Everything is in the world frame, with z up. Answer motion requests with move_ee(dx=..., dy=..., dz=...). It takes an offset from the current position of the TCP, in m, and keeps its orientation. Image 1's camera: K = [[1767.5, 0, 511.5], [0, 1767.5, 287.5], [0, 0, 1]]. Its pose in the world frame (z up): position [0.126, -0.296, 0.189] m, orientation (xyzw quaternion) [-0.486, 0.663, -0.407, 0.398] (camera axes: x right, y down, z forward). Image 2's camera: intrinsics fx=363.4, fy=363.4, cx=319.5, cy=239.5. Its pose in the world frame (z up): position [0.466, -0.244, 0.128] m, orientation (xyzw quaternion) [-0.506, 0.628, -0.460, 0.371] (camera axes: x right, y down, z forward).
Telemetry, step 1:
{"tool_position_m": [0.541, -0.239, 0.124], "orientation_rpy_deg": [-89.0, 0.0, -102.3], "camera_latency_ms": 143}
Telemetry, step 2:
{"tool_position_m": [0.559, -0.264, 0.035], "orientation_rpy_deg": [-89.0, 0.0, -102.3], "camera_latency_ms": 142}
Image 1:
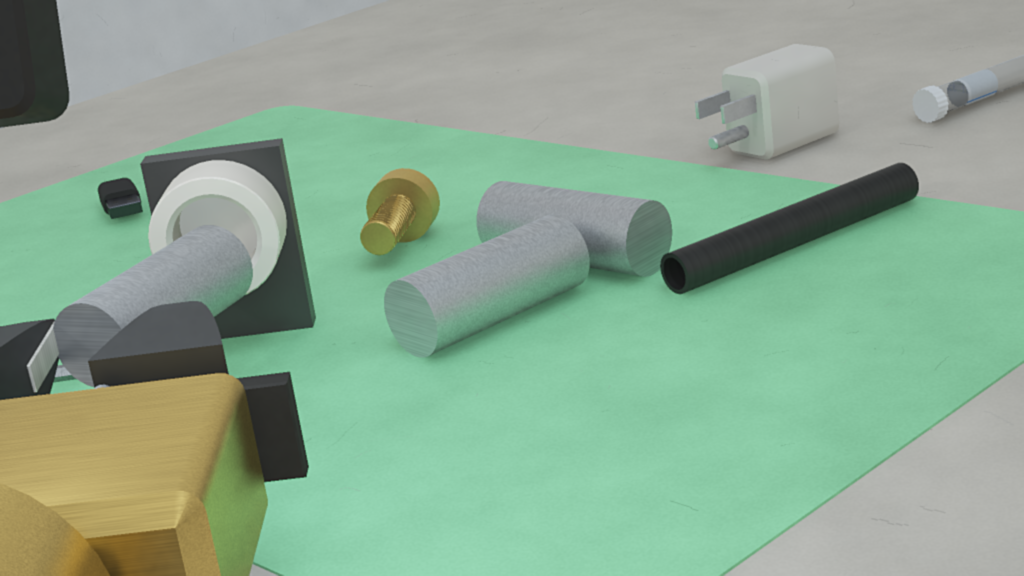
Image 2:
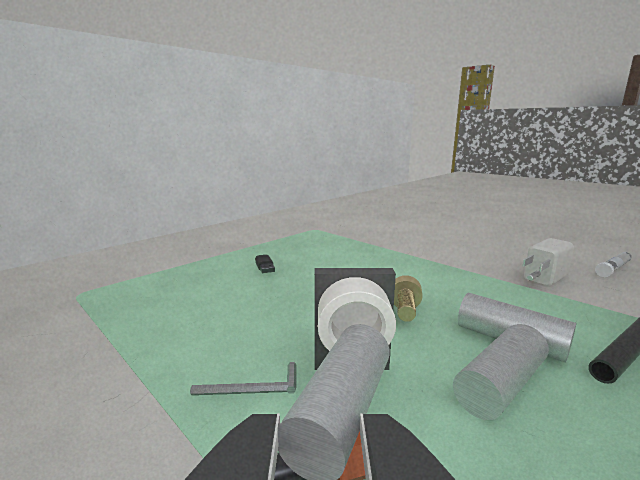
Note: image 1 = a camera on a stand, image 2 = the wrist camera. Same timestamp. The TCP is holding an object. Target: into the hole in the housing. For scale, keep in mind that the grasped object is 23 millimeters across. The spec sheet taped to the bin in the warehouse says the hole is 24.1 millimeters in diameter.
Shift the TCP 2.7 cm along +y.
move_ee(dx=0.000, dy=0.027, dz=0.000)
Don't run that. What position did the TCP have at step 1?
[0.541, -0.239, 0.124]
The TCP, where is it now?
[0.559, -0.264, 0.035]
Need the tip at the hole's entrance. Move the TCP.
move_ee(dx=0.012, dy=0.000, dz=0.003)
